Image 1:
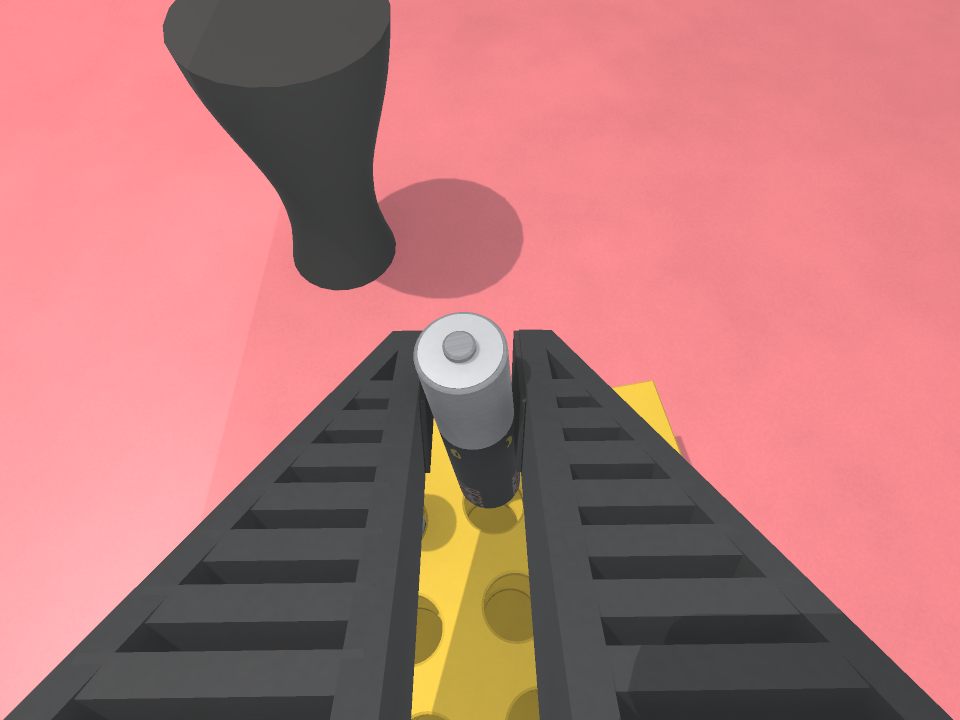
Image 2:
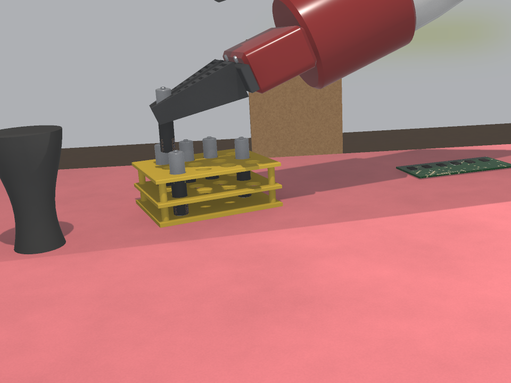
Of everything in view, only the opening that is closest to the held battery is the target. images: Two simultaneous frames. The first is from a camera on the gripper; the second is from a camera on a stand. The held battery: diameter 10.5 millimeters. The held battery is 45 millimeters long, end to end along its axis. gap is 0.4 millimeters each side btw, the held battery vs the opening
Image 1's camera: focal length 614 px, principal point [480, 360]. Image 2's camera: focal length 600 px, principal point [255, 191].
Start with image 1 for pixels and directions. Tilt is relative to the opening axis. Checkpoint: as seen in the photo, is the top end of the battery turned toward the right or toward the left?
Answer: left
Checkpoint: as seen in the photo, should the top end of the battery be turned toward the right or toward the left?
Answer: right
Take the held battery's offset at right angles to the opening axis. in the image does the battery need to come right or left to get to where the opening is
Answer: right
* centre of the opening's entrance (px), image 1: [494, 502]
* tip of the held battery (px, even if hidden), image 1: [489, 478]
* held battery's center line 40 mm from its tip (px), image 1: [464, 367]
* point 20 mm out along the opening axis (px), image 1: [497, 465]
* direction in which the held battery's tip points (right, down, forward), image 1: [0.09, 0.49, 0.87]
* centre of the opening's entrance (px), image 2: [170, 167]
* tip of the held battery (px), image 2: [168, 151]
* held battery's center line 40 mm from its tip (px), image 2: [163, 94]
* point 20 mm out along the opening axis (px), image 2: [167, 140]
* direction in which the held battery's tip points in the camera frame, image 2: [0.03, 0.94, 0.34]
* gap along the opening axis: 12 mm
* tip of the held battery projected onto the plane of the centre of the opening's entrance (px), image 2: [169, 168]
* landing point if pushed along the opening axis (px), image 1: [488, 500]
